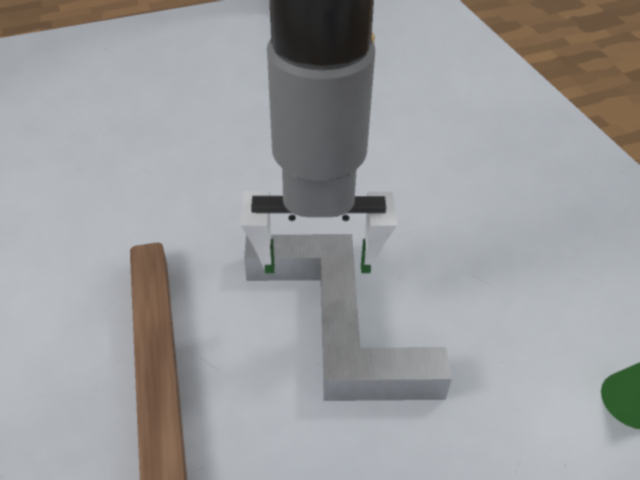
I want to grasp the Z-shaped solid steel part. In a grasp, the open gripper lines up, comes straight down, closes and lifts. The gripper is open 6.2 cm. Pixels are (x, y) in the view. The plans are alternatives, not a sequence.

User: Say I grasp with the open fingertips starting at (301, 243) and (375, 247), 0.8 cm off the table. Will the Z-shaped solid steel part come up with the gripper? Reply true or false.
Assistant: false

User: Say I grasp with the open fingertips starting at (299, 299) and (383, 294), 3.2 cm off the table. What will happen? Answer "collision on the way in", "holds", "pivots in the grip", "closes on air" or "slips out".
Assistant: closes on air

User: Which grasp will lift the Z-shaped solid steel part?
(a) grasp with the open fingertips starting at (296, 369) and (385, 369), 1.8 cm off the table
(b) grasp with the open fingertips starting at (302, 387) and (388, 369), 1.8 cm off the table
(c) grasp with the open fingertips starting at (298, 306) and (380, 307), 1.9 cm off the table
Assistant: (c)
